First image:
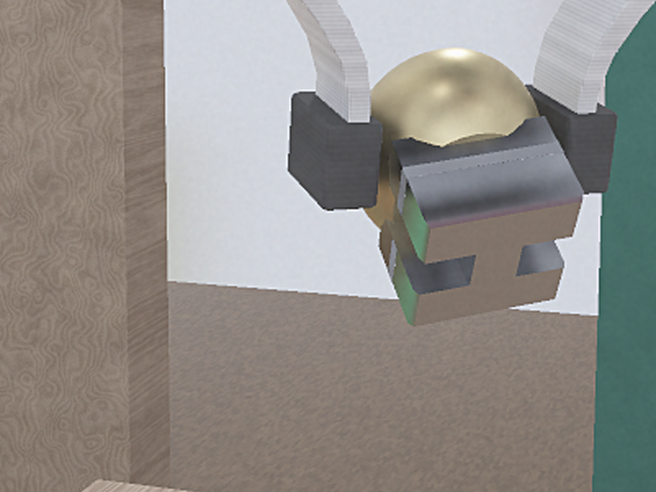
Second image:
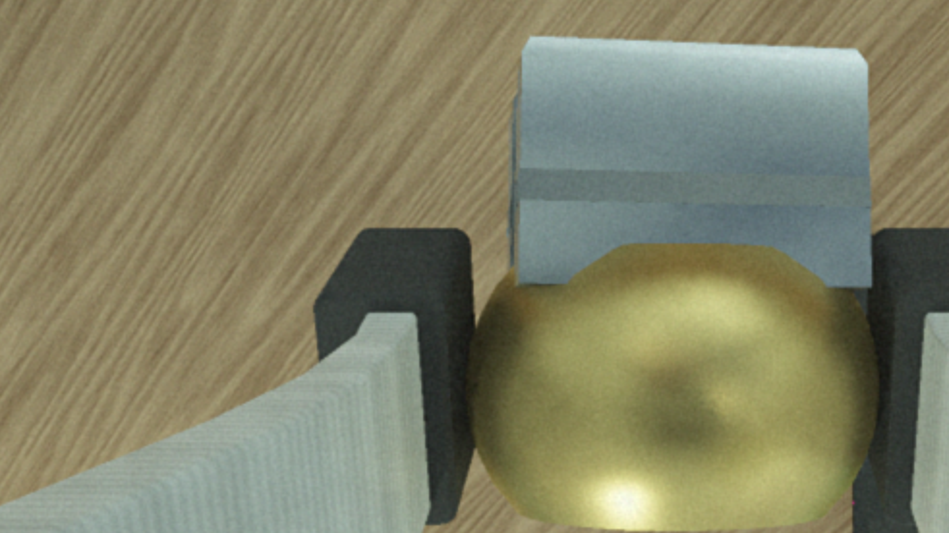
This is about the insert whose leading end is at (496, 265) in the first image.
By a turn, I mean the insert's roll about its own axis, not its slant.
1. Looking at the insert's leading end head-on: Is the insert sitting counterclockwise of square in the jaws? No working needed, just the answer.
Yes
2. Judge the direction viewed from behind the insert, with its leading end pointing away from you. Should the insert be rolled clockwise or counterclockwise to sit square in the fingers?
Counterclockwise
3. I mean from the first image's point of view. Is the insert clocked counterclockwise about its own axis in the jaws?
Yes
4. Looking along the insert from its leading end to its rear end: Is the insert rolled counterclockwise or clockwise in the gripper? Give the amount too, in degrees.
Counterclockwise, 9.1°
